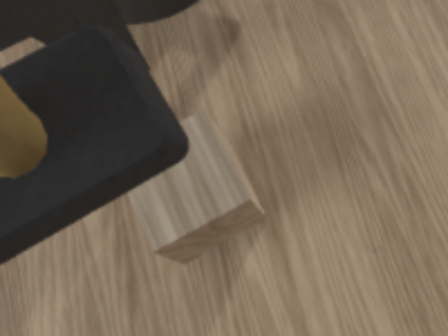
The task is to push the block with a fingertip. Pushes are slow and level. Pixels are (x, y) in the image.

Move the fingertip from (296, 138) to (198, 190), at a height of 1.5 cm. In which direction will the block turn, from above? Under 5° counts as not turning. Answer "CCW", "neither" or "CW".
neither
